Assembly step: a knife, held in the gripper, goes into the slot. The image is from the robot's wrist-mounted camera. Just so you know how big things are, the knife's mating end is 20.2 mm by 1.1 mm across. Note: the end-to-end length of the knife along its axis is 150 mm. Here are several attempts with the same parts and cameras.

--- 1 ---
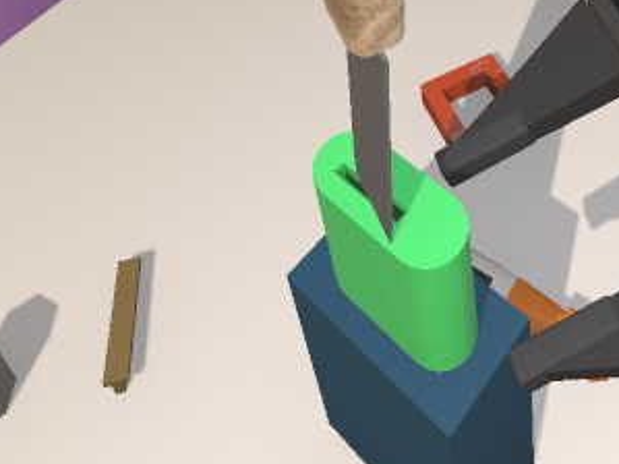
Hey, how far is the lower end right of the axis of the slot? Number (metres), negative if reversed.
0.0005
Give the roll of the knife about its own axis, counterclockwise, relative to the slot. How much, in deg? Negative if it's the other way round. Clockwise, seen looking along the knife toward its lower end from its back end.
-21.4

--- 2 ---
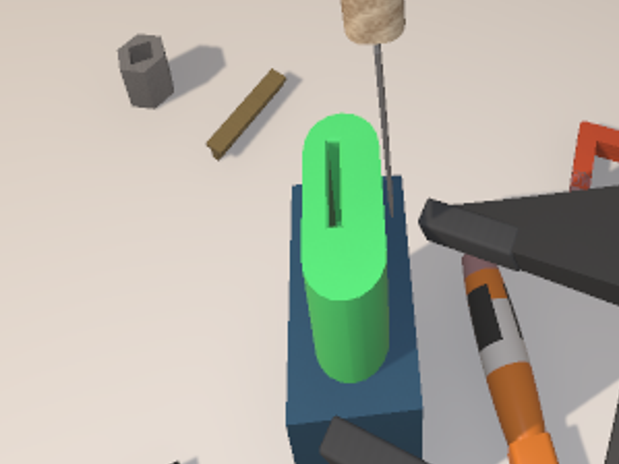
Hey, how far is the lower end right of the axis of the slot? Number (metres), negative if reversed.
0.0143
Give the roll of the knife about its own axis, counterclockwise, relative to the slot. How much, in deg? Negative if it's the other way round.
-0.5

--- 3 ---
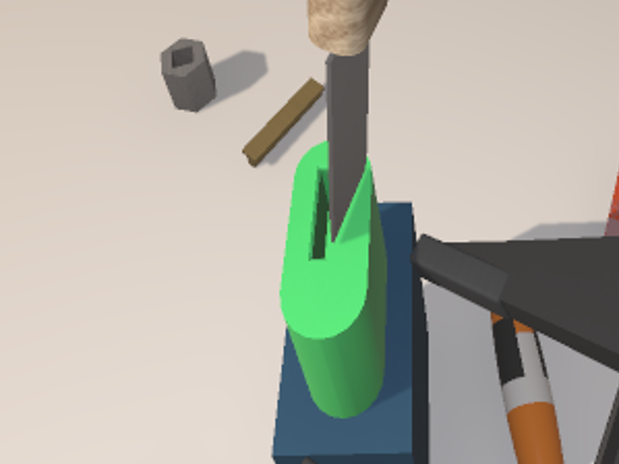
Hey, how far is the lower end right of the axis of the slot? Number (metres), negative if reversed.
0.0068
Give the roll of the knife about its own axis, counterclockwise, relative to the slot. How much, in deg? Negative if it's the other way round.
-20.0

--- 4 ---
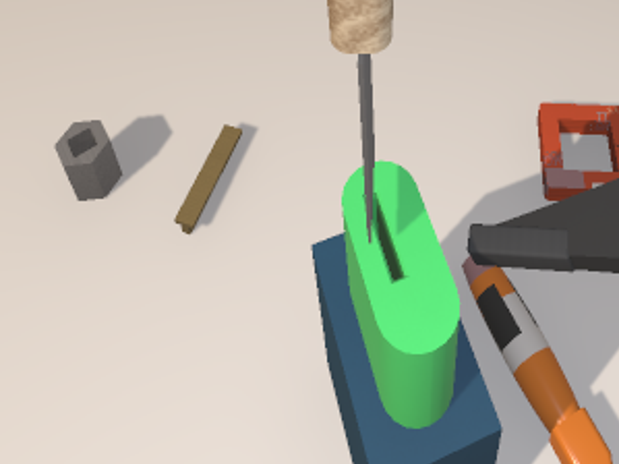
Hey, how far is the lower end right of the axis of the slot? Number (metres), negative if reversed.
-0.0028
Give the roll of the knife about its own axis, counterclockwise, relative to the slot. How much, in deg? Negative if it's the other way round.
-20.7

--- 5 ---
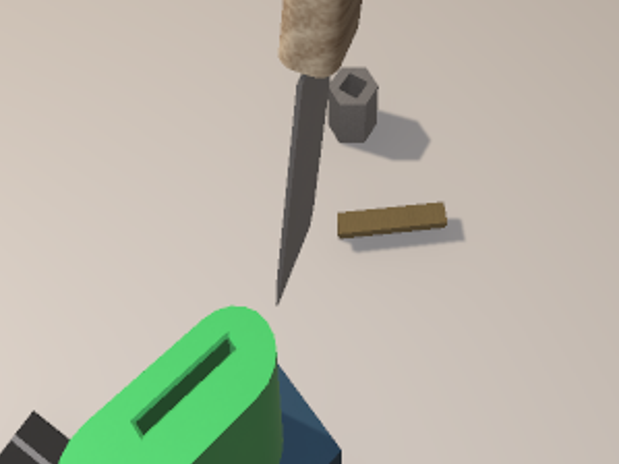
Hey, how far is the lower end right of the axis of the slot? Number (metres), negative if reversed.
0.0253
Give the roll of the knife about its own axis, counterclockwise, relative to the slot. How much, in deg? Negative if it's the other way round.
29.6

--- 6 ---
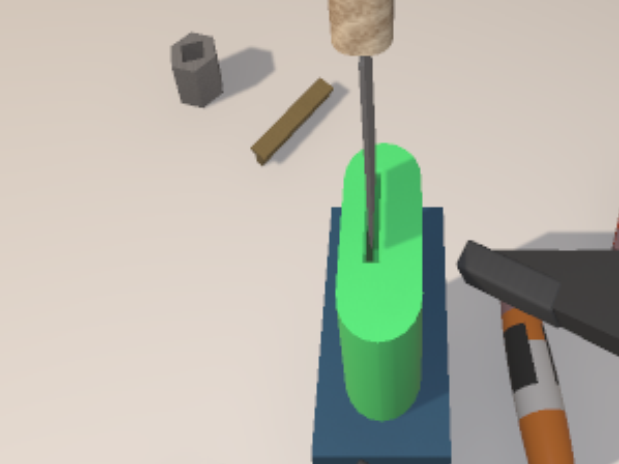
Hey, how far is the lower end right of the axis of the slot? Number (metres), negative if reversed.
0.0000
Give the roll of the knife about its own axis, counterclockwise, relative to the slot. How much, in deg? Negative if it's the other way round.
0.0

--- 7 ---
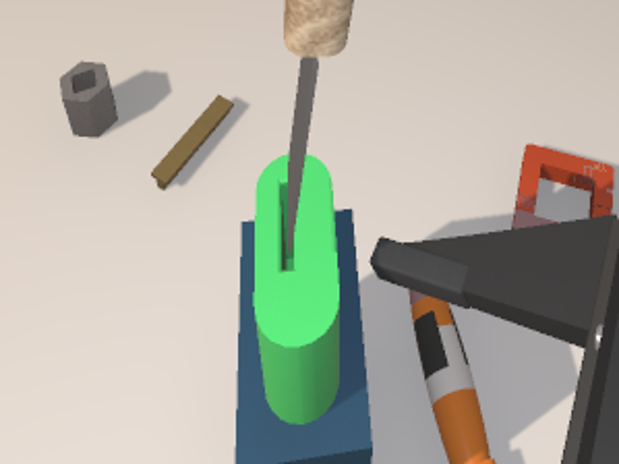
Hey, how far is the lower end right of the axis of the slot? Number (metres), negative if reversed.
0.0006
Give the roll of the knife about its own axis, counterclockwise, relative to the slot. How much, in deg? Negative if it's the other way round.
-1.0

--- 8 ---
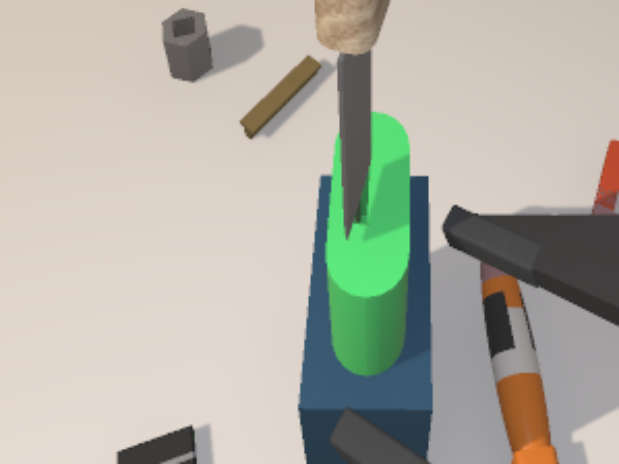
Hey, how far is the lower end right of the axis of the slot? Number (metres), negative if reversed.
-0.0012
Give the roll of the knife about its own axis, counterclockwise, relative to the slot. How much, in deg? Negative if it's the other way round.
-13.8
